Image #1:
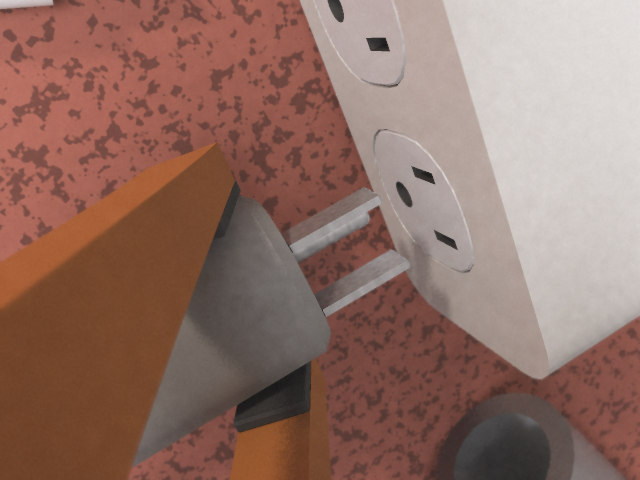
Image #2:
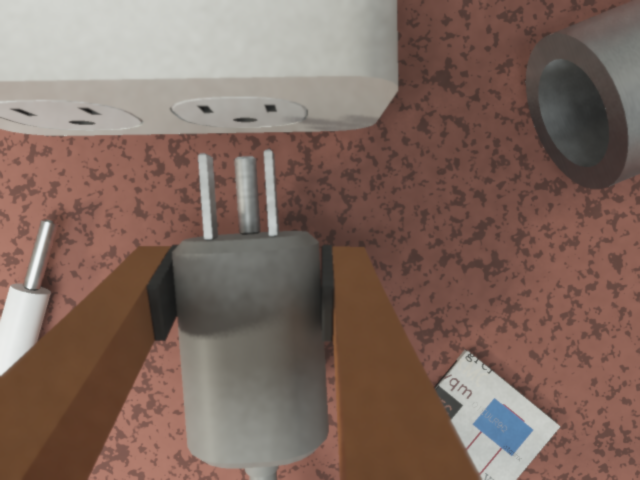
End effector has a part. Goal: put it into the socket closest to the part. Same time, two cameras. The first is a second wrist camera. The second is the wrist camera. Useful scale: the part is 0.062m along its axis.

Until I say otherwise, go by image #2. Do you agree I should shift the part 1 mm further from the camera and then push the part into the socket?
Not yet. That move goes the wrong way. Tilt the part's tail end 2.3° to the left and 2.1° nearer to the camera, pivoting on its tip. Shift the part 1 mm nearer to the camera. Then push it straight in.
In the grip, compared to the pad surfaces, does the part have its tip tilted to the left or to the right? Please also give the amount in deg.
3.4° left
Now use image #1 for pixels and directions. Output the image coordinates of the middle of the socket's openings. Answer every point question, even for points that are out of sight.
(419, 201)
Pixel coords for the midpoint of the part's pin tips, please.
(376, 218)
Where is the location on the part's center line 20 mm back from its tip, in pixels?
(276, 275)
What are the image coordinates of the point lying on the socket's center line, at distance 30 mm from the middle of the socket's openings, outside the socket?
(270, 284)
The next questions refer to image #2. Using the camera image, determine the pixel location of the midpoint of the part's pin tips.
(241, 155)
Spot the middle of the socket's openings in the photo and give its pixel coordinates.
(241, 114)
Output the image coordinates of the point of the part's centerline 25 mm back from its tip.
(249, 273)
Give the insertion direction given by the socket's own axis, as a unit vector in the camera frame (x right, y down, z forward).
[-0.02, -1.00, -0.04]
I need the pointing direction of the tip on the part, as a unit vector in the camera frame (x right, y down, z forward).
[-0.05, -1.00, -0.08]
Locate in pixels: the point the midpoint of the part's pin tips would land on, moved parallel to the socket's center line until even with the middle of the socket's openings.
(240, 115)
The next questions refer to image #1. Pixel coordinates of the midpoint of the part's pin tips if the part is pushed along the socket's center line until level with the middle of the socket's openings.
(415, 197)
